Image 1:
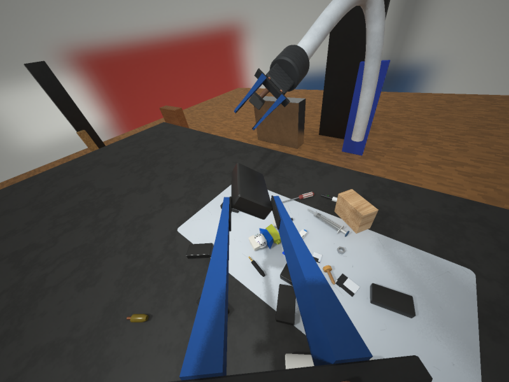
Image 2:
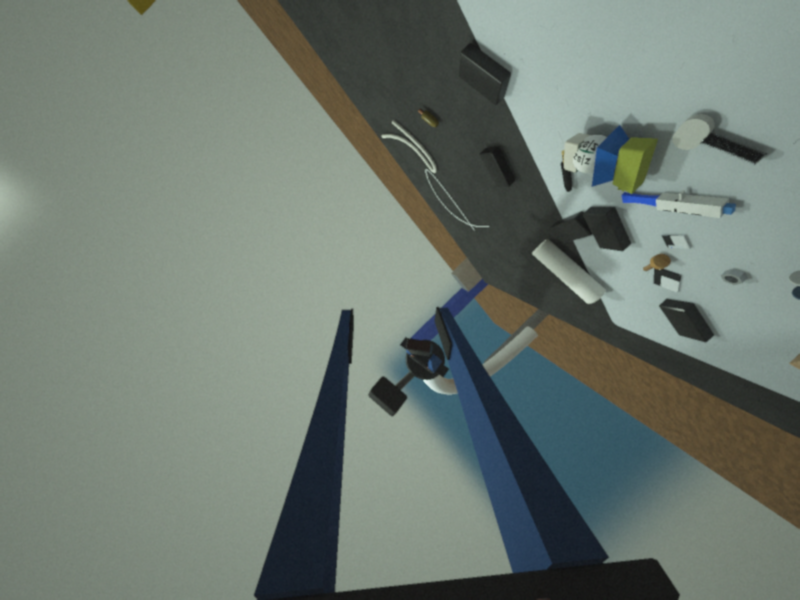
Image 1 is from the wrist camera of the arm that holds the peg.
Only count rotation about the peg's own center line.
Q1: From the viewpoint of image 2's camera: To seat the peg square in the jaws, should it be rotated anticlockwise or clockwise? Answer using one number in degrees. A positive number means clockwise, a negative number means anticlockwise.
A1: +27.6
